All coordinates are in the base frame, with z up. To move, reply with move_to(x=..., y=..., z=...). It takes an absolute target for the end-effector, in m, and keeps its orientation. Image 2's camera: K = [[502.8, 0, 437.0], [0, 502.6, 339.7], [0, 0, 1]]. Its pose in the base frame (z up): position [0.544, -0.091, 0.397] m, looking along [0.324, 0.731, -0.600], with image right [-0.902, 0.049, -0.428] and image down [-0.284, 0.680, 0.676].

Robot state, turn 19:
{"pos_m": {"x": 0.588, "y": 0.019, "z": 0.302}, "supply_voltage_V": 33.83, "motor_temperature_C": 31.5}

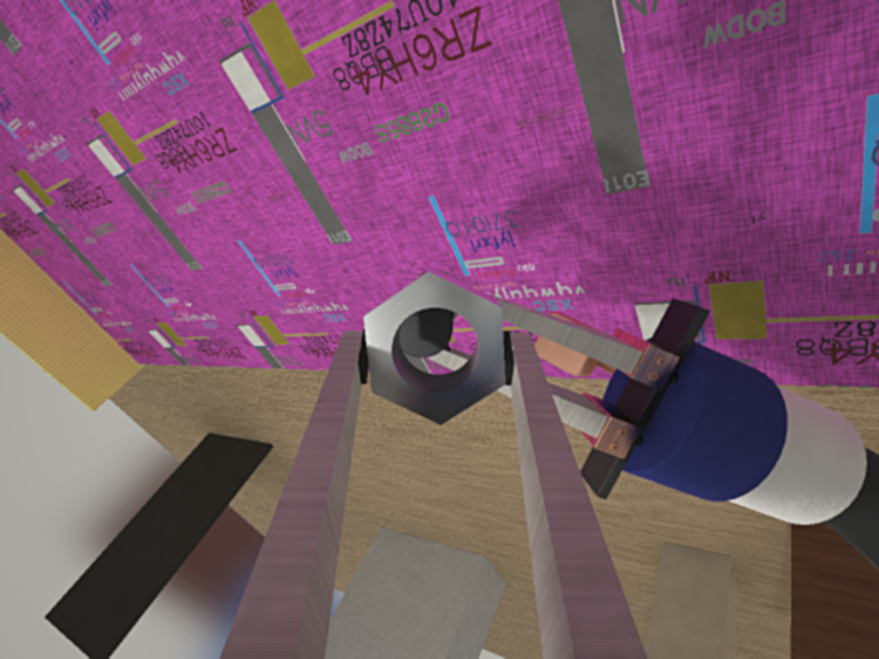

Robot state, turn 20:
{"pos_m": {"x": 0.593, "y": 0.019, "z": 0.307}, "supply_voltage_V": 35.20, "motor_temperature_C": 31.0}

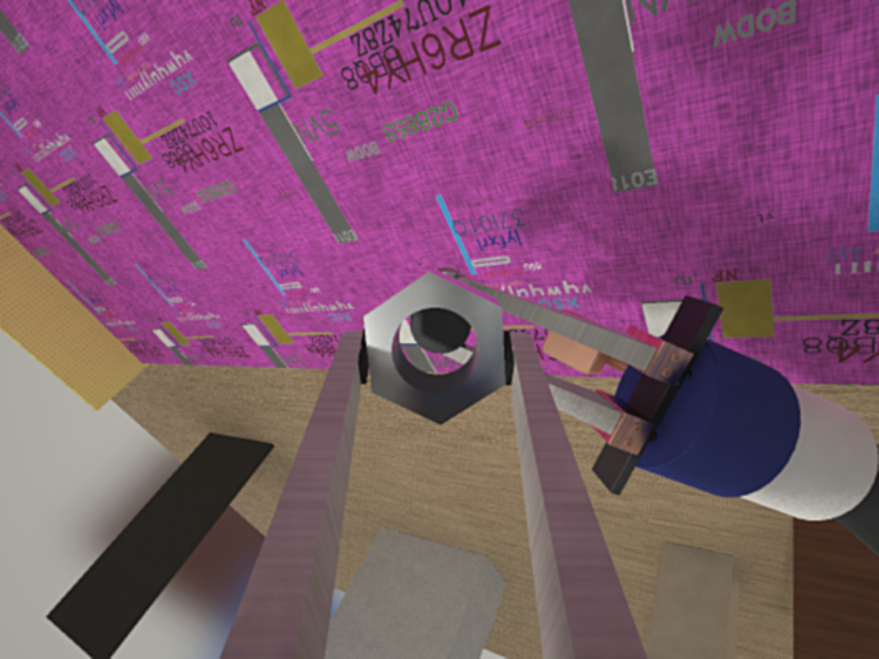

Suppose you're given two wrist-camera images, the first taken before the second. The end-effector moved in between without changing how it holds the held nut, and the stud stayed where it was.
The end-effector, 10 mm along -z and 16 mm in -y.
move_to(x=0.593, y=0.003, z=0.297)

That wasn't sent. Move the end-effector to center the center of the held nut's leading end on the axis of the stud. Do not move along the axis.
move_to(x=0.593, y=0.019, z=0.307)

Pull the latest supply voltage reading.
35.20 V
